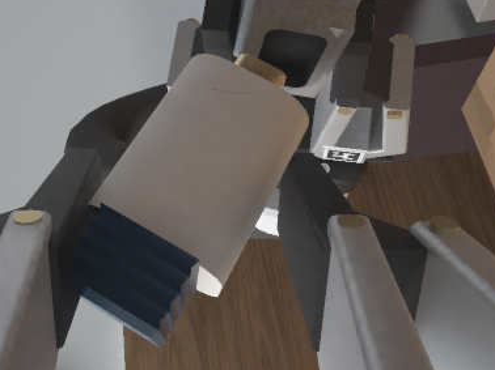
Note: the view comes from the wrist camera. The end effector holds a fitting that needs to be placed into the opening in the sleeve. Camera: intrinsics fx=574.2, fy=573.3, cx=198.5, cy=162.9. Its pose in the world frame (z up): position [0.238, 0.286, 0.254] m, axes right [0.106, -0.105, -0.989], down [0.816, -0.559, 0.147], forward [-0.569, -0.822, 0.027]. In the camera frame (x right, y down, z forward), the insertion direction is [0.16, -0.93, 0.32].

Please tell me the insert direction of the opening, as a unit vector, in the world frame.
[-0.93, 0.24, -0.28]

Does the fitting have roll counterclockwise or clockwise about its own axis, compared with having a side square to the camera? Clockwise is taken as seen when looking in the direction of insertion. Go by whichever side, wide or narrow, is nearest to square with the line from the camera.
counterclockwise

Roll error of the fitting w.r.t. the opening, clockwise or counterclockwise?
counterclockwise

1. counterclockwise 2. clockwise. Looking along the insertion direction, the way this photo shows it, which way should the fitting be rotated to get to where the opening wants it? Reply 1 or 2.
2

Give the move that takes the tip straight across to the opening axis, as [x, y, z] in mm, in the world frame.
[1.7, -0.4, -5.9]

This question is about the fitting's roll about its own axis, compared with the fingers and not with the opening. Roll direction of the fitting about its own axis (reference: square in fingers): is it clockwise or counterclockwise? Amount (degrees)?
0°

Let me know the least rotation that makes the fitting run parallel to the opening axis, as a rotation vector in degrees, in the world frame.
[6, 20, -3]

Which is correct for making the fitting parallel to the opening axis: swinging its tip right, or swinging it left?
left

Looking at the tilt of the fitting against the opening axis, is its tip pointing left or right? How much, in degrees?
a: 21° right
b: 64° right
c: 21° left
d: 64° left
a

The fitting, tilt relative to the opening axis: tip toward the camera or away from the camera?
away

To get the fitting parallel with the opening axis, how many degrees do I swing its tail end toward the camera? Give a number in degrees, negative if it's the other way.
-3

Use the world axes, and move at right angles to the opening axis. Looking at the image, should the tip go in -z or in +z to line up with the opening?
-z

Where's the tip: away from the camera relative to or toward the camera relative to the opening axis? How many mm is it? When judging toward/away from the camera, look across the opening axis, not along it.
away, 0.1 mm

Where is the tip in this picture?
[258, 85]

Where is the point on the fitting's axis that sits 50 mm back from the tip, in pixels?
[150, 262]

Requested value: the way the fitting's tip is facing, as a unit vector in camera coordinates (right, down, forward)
[0.50, -0.81, 0.31]

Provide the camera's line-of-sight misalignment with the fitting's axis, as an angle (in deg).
62°

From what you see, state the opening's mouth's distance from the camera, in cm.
14.5 cm

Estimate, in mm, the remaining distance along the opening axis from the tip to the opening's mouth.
7.5 mm

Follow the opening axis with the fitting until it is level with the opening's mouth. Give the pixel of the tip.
[262, 58]

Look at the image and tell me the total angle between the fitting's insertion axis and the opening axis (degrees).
21°
